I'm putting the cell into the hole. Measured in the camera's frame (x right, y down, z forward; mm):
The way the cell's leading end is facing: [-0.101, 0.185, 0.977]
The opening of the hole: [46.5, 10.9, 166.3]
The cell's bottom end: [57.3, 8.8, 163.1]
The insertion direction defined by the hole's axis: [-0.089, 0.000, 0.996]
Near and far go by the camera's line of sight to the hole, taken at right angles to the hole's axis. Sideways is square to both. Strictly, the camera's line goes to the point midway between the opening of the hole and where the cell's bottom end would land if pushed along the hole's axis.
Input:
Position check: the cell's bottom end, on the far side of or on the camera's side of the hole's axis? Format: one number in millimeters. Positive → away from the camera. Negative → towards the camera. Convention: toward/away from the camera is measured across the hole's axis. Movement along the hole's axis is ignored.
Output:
10
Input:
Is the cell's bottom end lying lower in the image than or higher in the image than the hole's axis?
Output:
higher
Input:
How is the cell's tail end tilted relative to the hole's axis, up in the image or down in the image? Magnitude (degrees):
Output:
up, 11°
